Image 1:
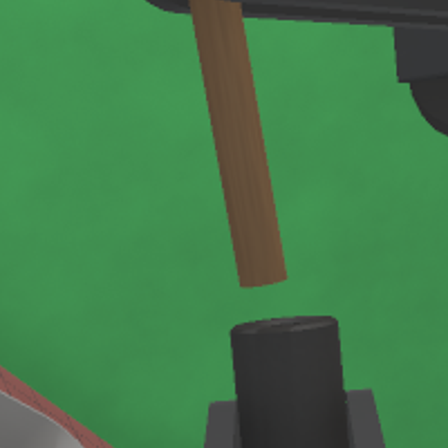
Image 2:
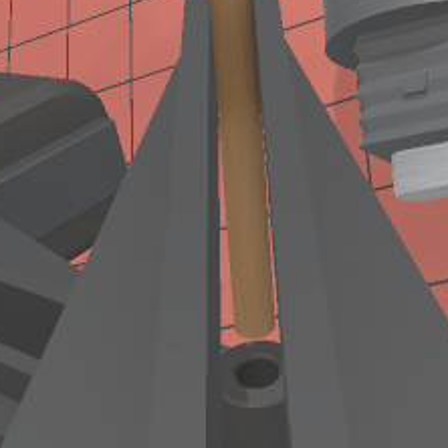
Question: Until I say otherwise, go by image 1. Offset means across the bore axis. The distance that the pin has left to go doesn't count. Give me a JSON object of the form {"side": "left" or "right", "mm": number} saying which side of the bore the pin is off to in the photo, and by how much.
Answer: {"side": "left", "mm": 2}

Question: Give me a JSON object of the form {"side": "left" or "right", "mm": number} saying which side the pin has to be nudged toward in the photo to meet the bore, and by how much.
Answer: {"side": "right", "mm": 2}

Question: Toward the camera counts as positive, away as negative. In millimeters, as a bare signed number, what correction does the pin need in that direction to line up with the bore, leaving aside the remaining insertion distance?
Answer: -2

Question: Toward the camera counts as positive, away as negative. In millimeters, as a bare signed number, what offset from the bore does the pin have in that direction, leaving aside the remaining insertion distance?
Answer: 2

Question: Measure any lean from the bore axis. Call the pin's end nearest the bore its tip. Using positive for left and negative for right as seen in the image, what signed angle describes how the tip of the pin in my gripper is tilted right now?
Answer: -4°

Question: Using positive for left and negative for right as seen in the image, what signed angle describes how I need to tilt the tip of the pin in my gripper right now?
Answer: 4°

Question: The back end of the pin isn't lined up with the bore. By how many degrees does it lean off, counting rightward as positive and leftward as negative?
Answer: -4°

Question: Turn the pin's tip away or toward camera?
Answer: toward
